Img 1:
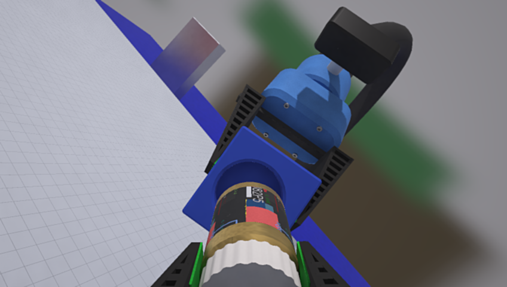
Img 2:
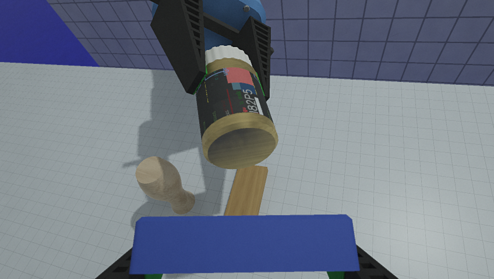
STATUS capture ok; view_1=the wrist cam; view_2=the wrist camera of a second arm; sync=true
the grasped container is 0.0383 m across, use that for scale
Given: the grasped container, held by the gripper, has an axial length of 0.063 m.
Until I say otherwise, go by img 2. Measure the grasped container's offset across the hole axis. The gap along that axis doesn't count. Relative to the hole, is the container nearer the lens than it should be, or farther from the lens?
Farther

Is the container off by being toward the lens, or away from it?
Away from the lens, 3.7 mm.

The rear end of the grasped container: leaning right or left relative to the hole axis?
Left

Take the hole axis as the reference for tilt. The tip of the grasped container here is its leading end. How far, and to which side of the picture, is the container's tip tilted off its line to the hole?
11° to the right

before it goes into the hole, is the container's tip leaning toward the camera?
yes
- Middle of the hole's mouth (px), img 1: (248, 196)
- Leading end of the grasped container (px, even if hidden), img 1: (249, 212)
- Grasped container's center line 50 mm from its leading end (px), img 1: (249, 279)
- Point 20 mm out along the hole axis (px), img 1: (248, 200)
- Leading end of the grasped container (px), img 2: (242, 150)
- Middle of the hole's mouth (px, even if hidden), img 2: (249, 223)
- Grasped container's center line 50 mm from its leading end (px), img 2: (226, 84)
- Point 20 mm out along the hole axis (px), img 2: (249, 178)
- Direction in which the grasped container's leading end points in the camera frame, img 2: [0.20, 0.78, -0.60]
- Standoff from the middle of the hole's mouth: 35.3 mm
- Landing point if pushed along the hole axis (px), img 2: (242, 224)
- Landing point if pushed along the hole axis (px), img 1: (249, 203)

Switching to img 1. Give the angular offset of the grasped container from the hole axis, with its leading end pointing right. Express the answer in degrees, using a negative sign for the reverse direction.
0

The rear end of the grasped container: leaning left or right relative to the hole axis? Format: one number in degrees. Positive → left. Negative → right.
0
